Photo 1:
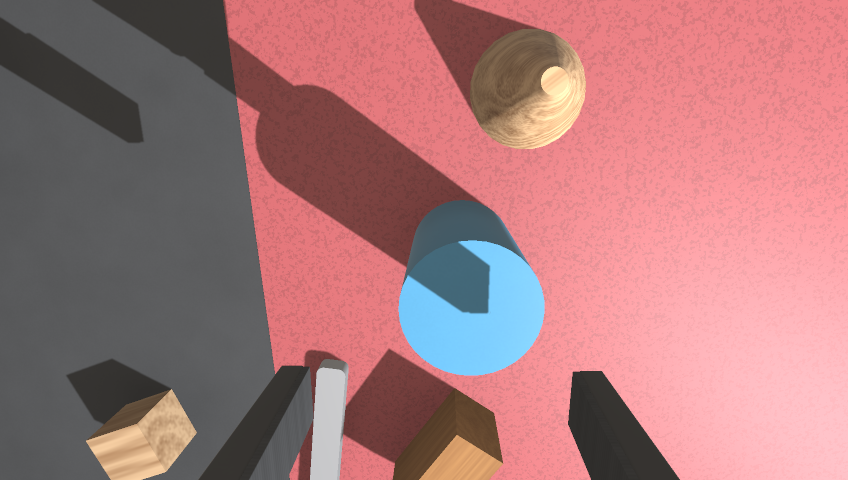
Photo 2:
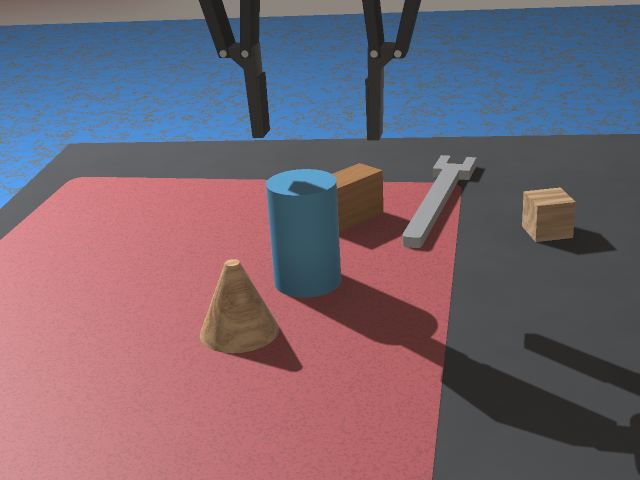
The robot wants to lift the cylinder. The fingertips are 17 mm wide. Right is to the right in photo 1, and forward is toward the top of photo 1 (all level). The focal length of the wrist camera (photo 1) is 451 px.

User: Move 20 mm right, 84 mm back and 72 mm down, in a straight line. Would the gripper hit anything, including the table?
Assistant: No.
